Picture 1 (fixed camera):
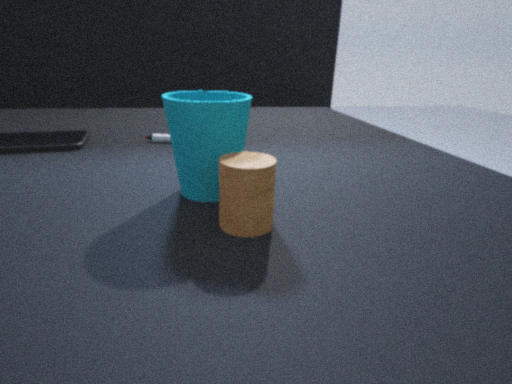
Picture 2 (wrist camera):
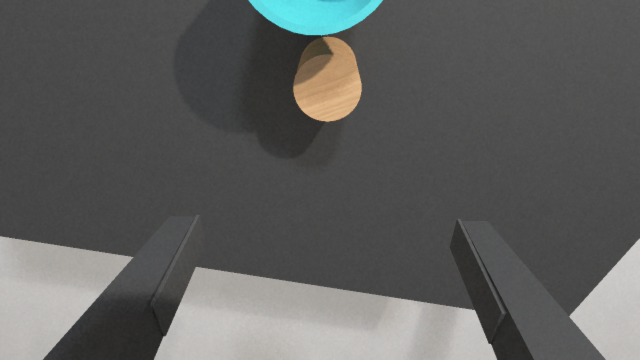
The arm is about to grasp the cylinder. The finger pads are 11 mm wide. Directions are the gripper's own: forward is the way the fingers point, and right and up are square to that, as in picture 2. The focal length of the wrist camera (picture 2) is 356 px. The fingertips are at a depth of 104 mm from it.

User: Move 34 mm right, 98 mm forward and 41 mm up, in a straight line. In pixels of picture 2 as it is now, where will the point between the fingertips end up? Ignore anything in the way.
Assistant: [404, 24]

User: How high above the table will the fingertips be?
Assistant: 64 mm

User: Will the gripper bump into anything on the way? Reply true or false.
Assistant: true
